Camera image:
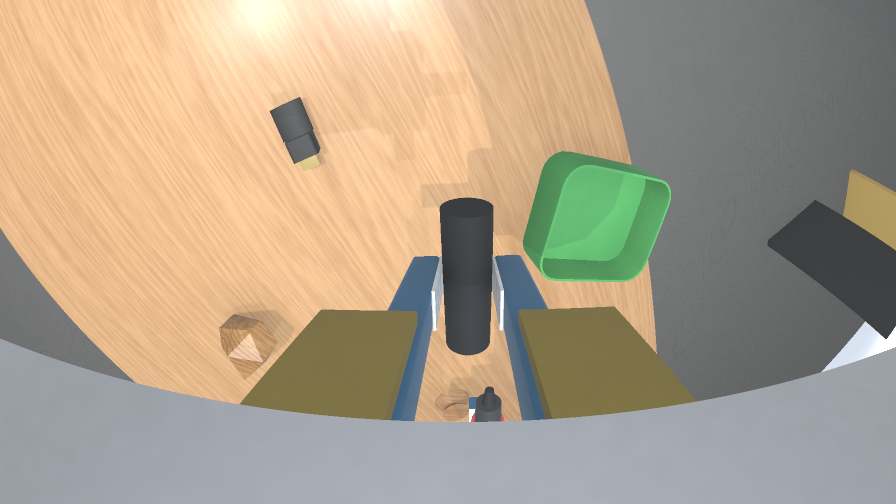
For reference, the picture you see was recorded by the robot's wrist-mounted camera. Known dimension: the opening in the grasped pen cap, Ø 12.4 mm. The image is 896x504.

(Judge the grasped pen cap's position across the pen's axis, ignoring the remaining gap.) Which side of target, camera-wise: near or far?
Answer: Near.
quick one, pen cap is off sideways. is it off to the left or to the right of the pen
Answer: to the left
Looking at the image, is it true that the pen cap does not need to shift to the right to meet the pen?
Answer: No
